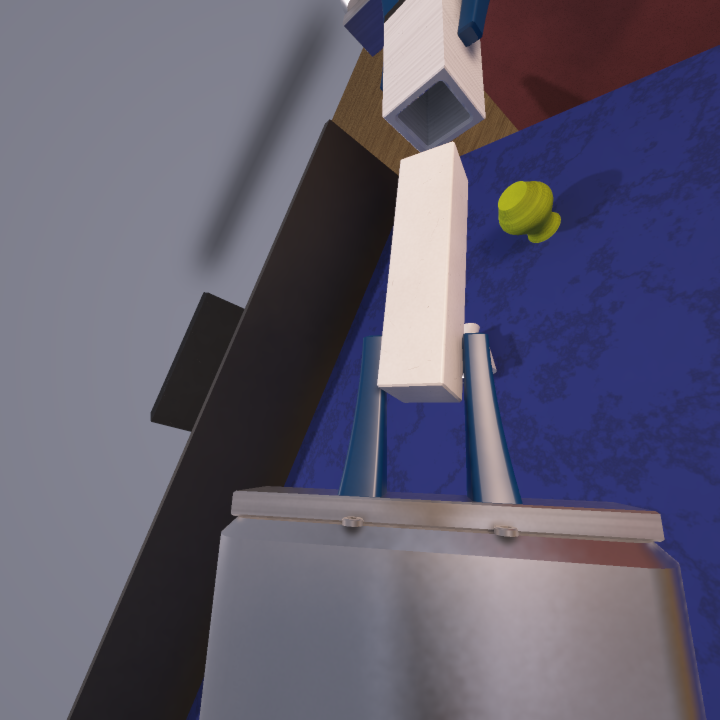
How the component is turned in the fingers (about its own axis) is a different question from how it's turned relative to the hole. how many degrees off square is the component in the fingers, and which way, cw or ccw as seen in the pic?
20° ccw

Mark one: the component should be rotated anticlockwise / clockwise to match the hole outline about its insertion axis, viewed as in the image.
anticlockwise

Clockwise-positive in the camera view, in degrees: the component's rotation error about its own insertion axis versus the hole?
16°

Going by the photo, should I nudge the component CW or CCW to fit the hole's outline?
Nudge it 16° CCW.

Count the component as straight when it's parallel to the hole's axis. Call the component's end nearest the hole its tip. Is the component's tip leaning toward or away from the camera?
It's leaning away from the camera.

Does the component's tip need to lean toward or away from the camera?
It needs to lean toward the camera.

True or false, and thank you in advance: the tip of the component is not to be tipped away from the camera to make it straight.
True

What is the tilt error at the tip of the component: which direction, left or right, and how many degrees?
Right, 4°
